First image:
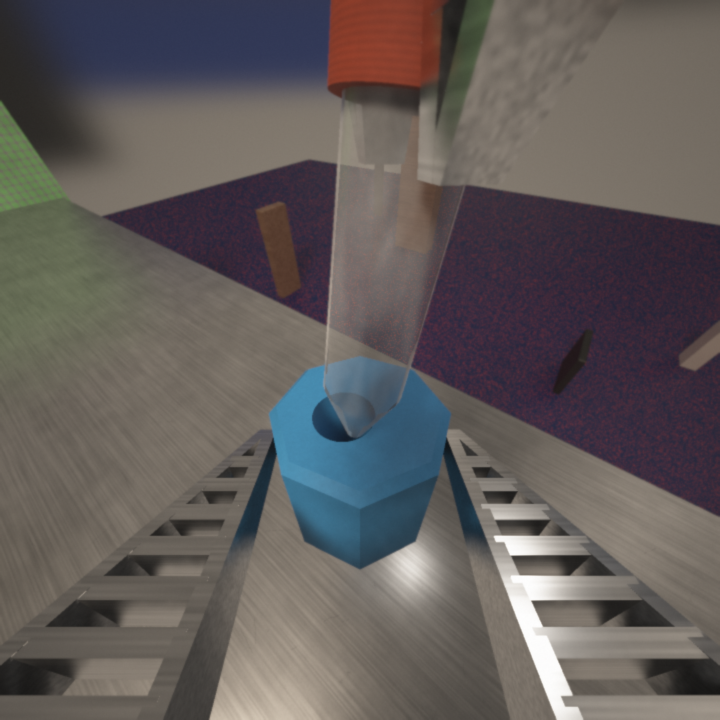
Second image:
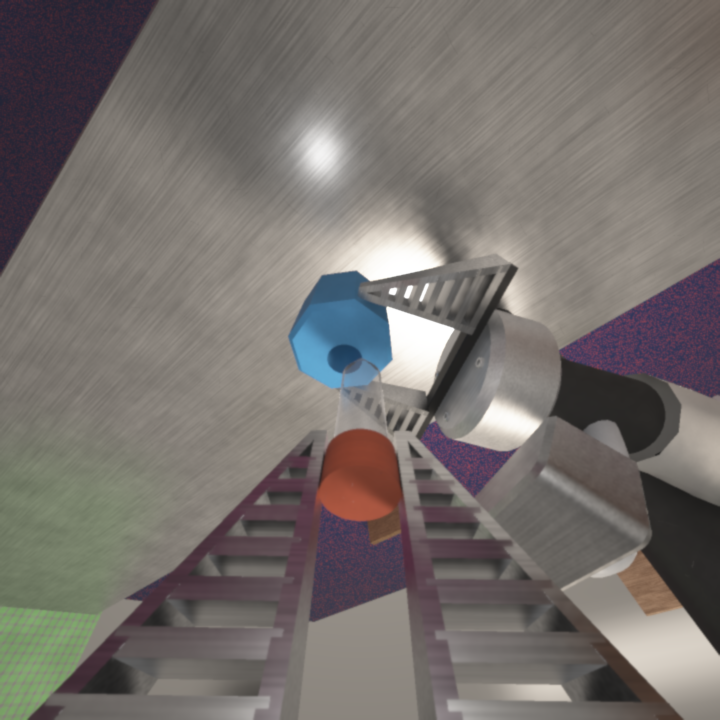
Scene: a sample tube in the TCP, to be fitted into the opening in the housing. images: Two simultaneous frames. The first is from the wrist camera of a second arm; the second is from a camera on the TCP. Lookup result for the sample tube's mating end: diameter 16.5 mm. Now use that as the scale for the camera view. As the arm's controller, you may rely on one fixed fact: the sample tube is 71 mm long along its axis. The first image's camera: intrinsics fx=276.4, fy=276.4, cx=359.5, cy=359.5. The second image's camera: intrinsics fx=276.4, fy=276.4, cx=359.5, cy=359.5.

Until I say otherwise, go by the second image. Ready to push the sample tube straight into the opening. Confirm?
Not yet. Tilt the sample tube's rear end 8 degrees to the far side, pivoting on its tip. Shift the sample tube 8.2 mm left and 1.6 mm to the far side. Then guide it straight in.
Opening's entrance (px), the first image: (343, 415)
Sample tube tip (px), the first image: (354, 430)
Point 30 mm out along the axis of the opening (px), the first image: (338, 318)
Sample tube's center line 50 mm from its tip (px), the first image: (398, 190)
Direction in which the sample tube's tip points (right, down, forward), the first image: [-0.13, 0.79, 0.60]
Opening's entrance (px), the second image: (344, 359)
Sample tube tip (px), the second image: (361, 362)
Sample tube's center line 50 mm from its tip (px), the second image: (360, 435)
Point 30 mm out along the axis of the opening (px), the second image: (340, 402)
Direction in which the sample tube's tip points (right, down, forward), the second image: [0.01, -0.45, 0.89]
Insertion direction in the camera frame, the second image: [0.01, -0.56, 0.83]
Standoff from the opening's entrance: 3.6 mm
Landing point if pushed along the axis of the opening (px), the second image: (361, 357)
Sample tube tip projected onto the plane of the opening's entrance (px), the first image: (355, 439)

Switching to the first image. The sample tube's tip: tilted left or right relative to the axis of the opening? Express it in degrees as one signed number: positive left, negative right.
+7
